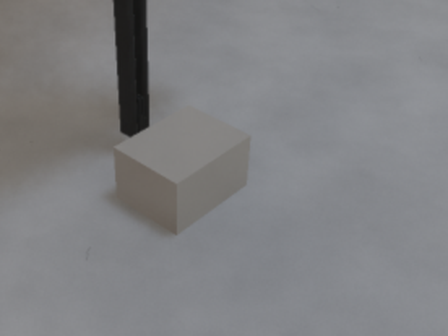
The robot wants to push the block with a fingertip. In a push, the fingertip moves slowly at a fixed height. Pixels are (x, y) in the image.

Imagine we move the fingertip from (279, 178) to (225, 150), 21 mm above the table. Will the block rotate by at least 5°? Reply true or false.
true

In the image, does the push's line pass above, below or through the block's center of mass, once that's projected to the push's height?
Above it

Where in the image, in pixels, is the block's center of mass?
(182, 166)

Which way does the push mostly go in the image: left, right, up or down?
left
